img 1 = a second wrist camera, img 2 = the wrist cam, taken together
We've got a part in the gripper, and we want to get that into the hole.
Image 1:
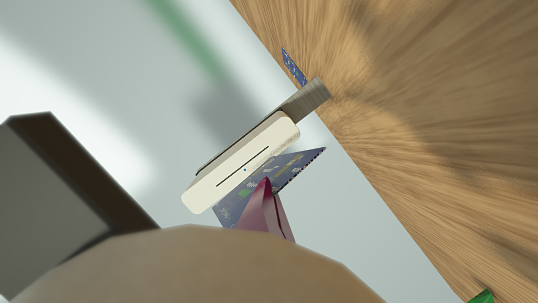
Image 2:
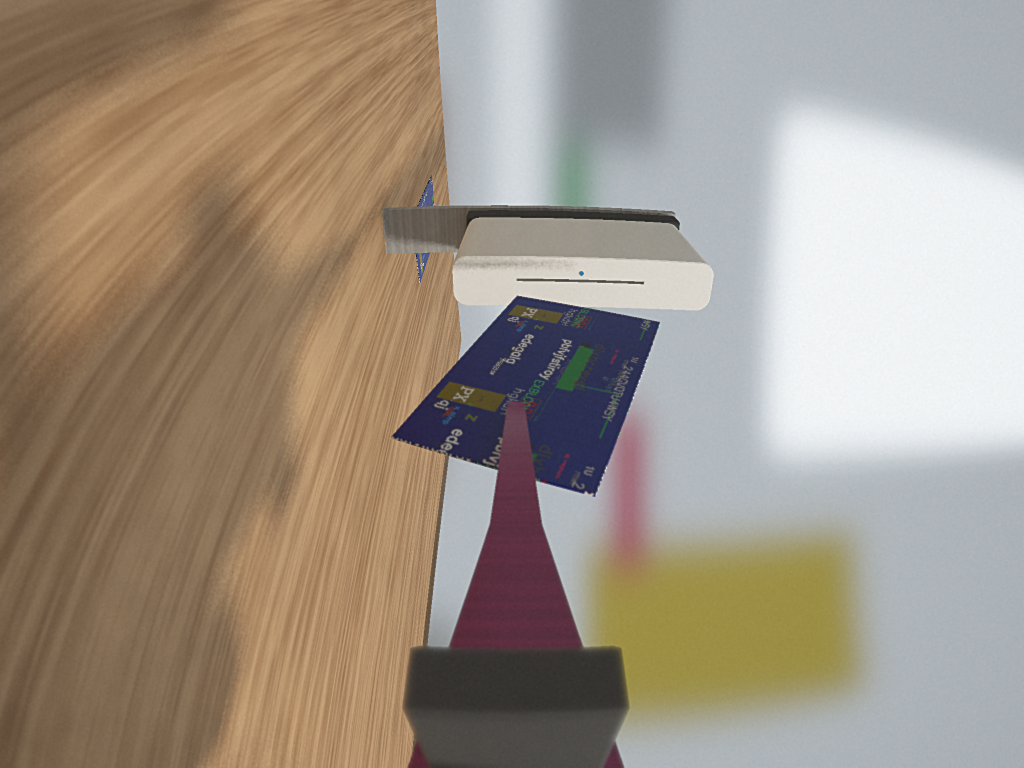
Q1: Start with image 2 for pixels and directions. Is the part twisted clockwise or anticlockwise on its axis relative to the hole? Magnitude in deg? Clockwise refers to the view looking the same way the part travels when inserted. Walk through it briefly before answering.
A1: Across its tip, its midline runs from (520, 296) to (656, 321)
Matched to the hole, that would run from (520, 296) to (656, 322)
So it's rolled about 0°
=> 0°

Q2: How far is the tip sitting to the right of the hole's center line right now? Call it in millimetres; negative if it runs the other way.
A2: -0.2

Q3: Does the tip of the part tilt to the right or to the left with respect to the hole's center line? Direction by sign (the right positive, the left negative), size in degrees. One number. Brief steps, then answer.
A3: Tip at (586, 308)
50 mm back along its center line: (538, 384)
If it were straight, that would be at (602, 382)
The difference has a component of 63.3 px to the left
At about 3.52 px/mm, that's 63.3 / 3.52 = 18.0 mm
Its rear end leans asin(18.0 / 50) = 21° that way, so its tip points to the right
=> +21

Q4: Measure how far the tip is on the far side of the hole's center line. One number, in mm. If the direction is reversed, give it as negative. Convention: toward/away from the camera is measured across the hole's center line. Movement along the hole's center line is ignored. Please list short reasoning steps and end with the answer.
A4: Image 2: tip at (586, 308), hole at (581, 280)
Image 1: tip at (242, 182), hole at (242, 166)
Let g be the gap along the axis, d the offset away from image 2's camera, and s the offset to the right in image 2
s ≈ -0.2 mm
In image 2 it looks 10.2 mm out along the axis: 0.37 g + 0.93 d = 10.2
In image 1 it looks 10.3 mm out along the axis: 0.27 g - 0.36 d + 0.89 s = 10.3
Solving: g = 34.9 mm, d = -2.9 mm
=> -2.9
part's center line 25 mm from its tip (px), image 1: (249, 183)
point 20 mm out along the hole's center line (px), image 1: (240, 173)
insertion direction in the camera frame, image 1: [-0.02, -0.22, 0.98]
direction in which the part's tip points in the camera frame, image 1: [-0.26, 0.06, 0.96]
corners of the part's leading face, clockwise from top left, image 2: (520, 295), (656, 320), (656, 323), (520, 297)
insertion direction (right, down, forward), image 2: [0.02, -0.54, 0.84]
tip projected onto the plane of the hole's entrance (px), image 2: (578, 274)
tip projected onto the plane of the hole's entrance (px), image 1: (245, 168)

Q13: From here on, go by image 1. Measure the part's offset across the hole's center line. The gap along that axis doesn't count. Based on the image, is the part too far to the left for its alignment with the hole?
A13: No

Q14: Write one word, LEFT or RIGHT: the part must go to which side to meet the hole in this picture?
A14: LEFT
